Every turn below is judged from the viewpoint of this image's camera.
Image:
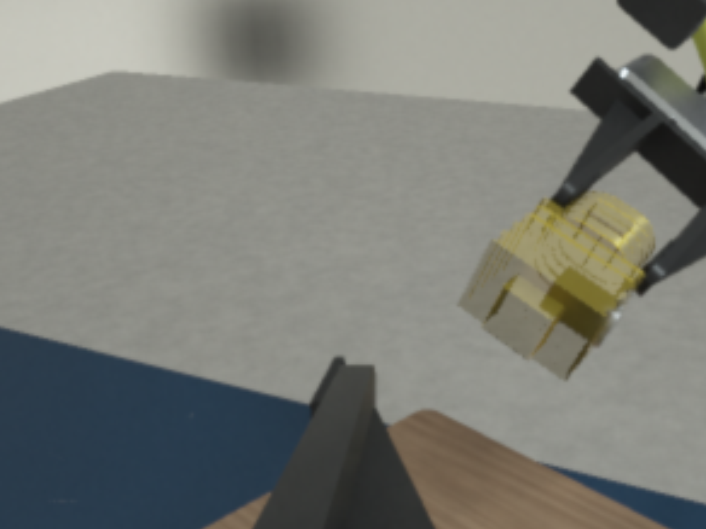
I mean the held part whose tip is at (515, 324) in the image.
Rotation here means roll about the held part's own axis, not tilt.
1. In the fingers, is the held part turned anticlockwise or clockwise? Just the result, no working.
Anticlockwise
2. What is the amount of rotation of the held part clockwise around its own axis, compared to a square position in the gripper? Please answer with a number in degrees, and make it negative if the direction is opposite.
-11
